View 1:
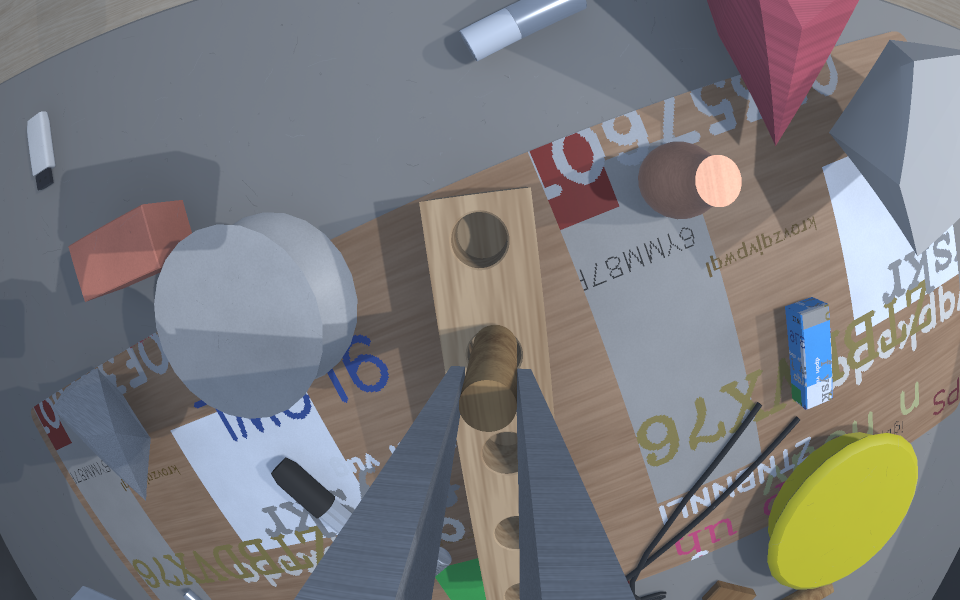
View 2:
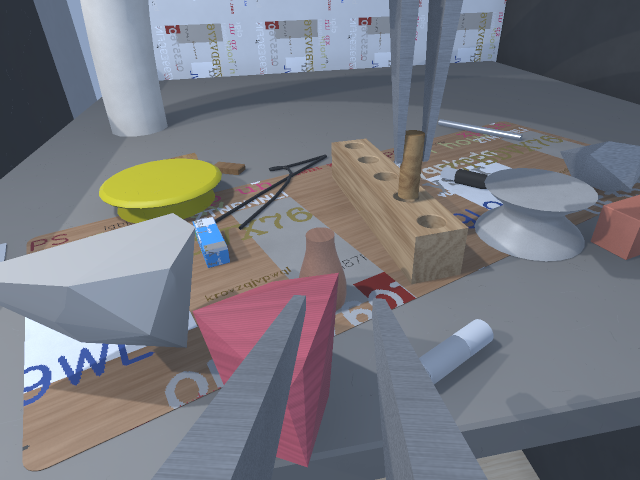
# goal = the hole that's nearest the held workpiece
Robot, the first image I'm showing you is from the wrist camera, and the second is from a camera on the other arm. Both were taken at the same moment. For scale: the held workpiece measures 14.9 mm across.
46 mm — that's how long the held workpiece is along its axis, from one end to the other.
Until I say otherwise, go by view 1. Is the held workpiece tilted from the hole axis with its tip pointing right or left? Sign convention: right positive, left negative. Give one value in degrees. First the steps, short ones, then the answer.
Tip at (495, 345)
30 mm back along its center line: (490, 381)
If it were straight, that would be at (493, 379)
The difference has a component of 2.3 px left
At about 3.51 px/mm, that's 2.3 / 3.51 = 0.7 mm
Its tail end leans asin(0.7 / 30) = 1° that way, so its tip points right
So: +1
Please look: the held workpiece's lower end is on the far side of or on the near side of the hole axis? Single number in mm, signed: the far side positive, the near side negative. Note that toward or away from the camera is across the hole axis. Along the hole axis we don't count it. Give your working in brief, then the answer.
View 1: tip at (495, 345), hole at (494, 355)
View 2: tip at (408, 195), hole at (406, 196)
Let g be the gap along the axis, d the offset away from view 1's camera, and s the offset to the right in view 1
s ≈ 0.1 mm
In view 1 it looks -3.4 mm out along the axis: 0.34 g + 0.94 d = -3.4
In view 2 it looks 0.7 mm out along the axis: 0.9 g + 0.41 d - 0.12 s = 0.7
Solving: g = 2.9 mm, d = -4.7 mm
So: -4.7
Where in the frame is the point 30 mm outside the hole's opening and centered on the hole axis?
(492, 390)
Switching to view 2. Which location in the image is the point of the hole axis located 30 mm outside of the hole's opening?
(409, 157)
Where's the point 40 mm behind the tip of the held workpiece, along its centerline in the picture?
(413, 142)
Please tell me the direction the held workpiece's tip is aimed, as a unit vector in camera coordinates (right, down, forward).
[0.01, 0.86, 0.50]
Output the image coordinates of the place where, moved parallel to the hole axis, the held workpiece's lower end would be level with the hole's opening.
(407, 198)
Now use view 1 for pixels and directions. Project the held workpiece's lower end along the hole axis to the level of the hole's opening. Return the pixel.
(495, 342)
